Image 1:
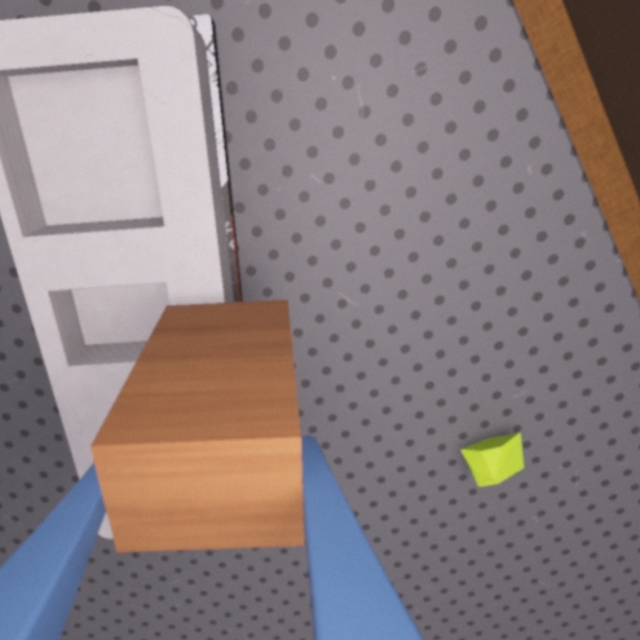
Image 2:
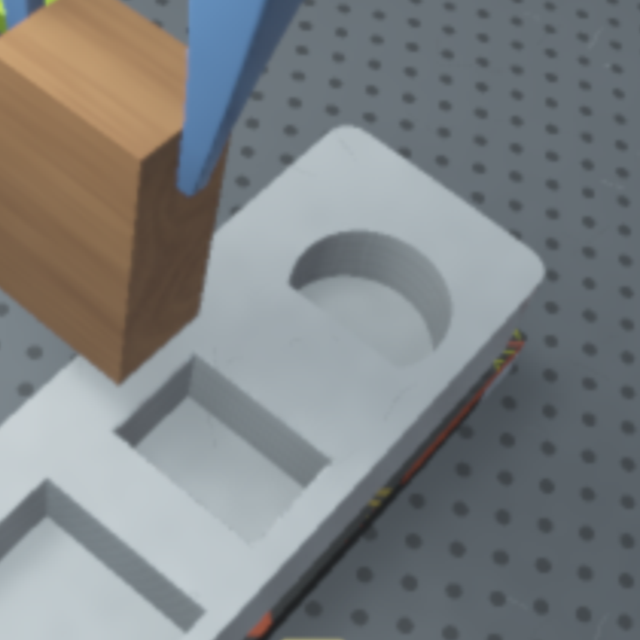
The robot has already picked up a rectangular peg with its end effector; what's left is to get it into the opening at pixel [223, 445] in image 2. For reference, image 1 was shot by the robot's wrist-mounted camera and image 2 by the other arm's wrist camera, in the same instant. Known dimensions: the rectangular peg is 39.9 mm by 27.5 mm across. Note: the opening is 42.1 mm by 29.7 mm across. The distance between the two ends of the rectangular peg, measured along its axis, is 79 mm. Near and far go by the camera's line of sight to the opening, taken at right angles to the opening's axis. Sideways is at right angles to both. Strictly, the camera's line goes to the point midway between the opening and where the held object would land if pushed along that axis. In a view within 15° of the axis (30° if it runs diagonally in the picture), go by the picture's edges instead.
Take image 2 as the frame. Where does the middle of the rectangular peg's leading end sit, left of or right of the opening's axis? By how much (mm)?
Left, 34.0 mm
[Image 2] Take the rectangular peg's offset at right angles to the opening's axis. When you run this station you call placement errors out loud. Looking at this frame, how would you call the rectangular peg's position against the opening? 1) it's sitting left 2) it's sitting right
1
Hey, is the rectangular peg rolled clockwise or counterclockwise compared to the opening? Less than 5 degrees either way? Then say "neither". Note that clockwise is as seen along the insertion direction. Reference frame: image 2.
neither
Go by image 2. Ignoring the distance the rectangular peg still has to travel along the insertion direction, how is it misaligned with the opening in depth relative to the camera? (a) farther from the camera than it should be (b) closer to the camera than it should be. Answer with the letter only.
a
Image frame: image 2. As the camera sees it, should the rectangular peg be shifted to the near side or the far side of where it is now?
the near side
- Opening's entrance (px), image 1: (114, 327)
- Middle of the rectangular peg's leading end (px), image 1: (230, 340)
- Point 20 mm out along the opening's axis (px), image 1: (97, 349)
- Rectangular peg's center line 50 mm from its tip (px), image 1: (216, 420)
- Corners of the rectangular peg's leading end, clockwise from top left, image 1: (166, 305), (287, 299), (290, 374), (177, 379)
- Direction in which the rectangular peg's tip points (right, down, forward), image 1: [0.00, -0.45, 0.90]
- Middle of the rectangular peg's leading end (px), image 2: (96, 299)
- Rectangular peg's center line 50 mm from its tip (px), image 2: (105, 162)
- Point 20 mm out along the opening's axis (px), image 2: (233, 401)
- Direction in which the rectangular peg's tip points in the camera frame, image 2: [-0.05, 0.42, 0.91]
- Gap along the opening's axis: 13.0 mm
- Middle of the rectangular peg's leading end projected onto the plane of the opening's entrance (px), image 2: (94, 329)
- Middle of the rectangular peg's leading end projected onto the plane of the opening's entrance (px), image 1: (233, 326)
